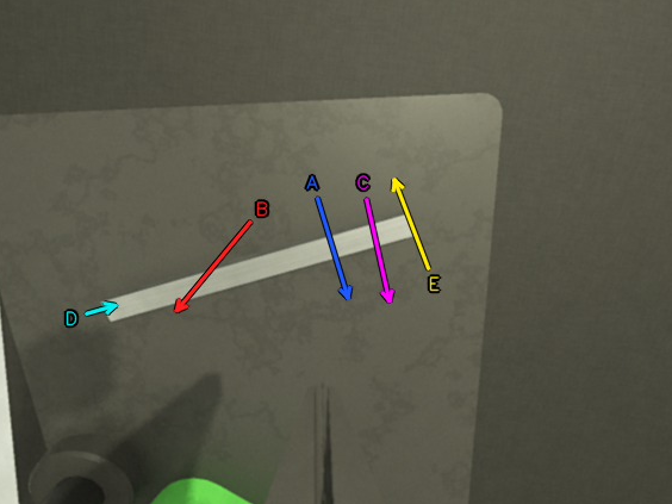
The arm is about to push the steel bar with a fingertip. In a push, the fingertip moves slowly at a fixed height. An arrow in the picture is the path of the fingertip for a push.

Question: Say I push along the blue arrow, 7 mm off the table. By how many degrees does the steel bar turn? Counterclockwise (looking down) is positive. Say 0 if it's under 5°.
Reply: -26
